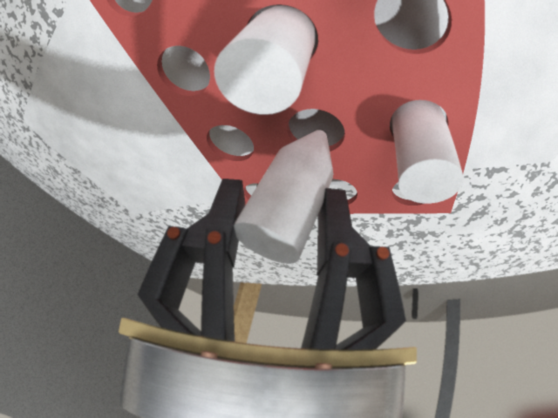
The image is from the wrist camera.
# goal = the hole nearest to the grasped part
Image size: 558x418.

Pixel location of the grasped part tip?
(320, 135)

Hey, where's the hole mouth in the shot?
(315, 132)

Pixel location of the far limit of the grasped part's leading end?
(319, 140)

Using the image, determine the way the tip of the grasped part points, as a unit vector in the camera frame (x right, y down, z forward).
[0.41, -0.78, 0.47]

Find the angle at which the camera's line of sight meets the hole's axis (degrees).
41 deg

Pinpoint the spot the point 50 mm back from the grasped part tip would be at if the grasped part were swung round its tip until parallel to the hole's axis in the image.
(305, 220)

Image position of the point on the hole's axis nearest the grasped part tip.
(315, 135)

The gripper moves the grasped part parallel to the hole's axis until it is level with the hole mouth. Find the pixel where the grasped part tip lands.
(320, 132)

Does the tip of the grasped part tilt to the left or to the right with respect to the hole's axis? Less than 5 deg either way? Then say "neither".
right

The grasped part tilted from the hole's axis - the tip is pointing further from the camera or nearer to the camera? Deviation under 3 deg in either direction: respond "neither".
neither

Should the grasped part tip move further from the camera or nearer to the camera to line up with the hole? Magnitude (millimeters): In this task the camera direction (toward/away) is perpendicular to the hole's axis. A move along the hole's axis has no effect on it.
further, 1.0 mm

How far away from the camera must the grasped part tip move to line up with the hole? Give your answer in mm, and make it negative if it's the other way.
1.0

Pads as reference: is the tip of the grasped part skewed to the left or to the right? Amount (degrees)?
right, 19 deg
